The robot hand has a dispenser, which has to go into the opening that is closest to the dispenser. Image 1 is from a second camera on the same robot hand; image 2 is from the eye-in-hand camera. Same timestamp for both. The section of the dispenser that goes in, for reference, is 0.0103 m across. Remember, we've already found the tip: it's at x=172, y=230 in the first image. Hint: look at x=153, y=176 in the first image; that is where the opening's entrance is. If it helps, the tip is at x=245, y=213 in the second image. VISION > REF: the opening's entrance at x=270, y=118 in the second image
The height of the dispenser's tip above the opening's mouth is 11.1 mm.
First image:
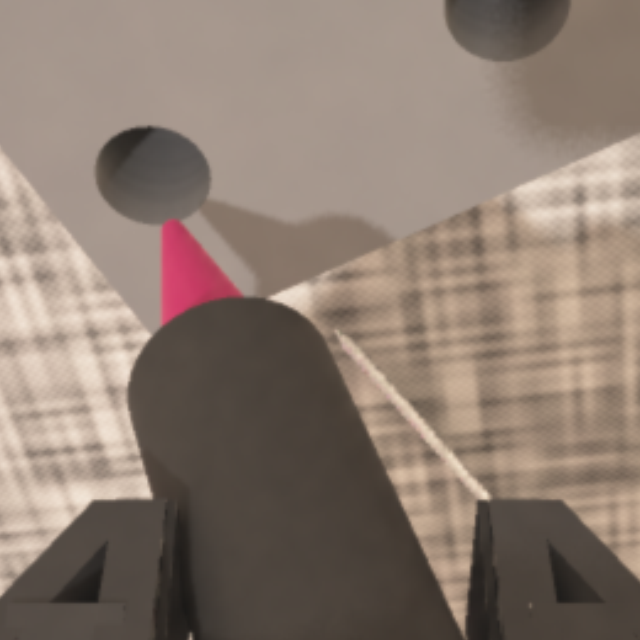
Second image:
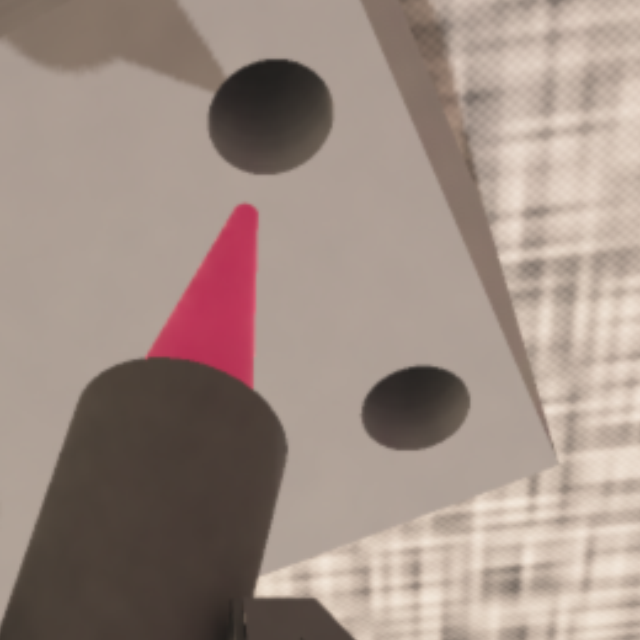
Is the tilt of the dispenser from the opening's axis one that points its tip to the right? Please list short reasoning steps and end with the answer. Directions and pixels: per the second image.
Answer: Tip at x=245, y=213
30 mm back along its center line: x=166, y=485
If it were straight, that would be at x=274, y=454
The difference has a component of 113.0 px to the left
At about 14.23 px/mm, that's 113.0 / 14.23 = 7.9 mm
Its tail end leans asin(7.9 / 30) = 15° that way, so its tip points to the right
Answer: Yes
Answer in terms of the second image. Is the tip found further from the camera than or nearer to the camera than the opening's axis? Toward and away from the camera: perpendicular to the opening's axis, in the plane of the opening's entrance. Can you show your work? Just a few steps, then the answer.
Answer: The second image: tip at x=245, y=213, opening at x=270, y=118
The first image: tip at x=172, y=230, opening at x=153, y=176
Let g be the gap along the axis, d the offset away from the second image's camera, and s the offset to the right in the second image
s ≈ -3.1 mm
In the second image it looks 6.9 mm out along the axis: 0.5 g + 0.87 d + 0.02 s = 6.9
In the first image it looks 4.2 mm out along the axis: 0.57 g - 0.76 d + 0.3 s = 4.2
Solving: g = 11.1 mm, d = 1.6 mm
Answer: Further
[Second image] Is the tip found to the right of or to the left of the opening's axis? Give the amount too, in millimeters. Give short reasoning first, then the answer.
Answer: Tip at x=245, y=213, opening at x=270, y=118
Gap along the axis ≈ 11.1 mm
Pushed straight in, it lands at x=237, y=141
Its miss has a component of 36.2 px to the left
Scale that way ≈ 11.84 px/mm
Offset = 36.2 / 11.84 = 3.1 mm
Answer: 3.1 mm left
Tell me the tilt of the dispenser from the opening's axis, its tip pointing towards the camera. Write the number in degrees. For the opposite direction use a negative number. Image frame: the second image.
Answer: 5
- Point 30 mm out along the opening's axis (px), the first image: x=126, y=394
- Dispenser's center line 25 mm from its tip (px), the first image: x=230, y=386
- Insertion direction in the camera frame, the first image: [0.00, -0.75, 0.66]
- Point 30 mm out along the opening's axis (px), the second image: x=301, y=331
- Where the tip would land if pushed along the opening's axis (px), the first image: x=180, y=156
